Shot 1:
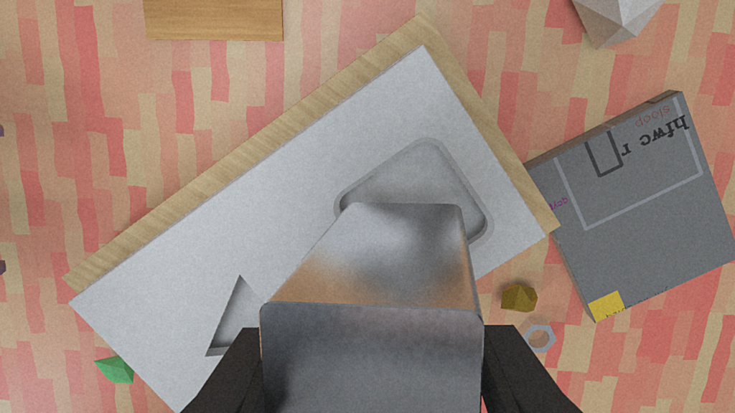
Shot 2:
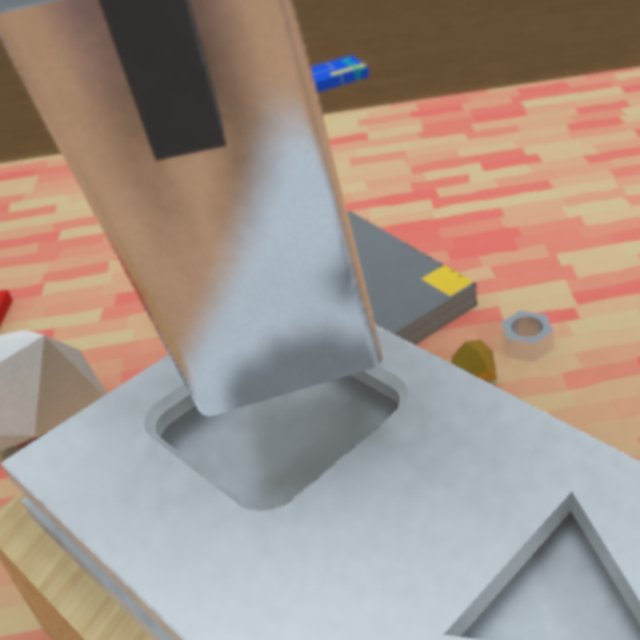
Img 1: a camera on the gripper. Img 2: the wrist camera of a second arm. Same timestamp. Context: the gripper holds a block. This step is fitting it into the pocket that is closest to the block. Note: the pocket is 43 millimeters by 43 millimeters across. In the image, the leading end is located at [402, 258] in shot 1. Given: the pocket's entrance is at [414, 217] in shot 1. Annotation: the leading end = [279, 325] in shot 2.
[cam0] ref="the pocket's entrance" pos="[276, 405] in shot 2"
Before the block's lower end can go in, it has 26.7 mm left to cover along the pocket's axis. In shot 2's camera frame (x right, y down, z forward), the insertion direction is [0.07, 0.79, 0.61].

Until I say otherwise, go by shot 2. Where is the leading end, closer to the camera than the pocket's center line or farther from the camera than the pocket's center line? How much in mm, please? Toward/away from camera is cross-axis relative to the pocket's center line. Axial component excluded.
closer, 6 mm
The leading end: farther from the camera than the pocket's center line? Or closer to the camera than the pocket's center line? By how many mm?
closer, 6 mm
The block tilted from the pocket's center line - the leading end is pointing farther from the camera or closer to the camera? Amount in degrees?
farther, 8°
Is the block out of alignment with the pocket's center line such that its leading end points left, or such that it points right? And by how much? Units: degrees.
right, 5°
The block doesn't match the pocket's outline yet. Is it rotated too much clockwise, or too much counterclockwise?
It's rotated too much clockwise.
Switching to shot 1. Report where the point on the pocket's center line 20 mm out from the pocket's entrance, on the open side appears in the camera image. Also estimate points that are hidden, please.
[420, 236]
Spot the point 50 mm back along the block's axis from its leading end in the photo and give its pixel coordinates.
[387, 326]
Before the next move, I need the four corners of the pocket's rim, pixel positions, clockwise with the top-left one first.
[331, 204], [431, 135], [495, 230], [398, 292]
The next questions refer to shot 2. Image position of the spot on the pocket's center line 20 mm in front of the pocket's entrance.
[259, 337]
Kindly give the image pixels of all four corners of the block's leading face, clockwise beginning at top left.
[185, 290], [347, 244], [386, 365], [199, 420]
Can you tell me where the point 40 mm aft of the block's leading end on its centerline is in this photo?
[221, 168]
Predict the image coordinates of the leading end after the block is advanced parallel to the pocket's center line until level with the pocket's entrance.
[301, 419]
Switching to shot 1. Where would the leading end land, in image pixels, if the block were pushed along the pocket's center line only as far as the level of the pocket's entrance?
[397, 230]
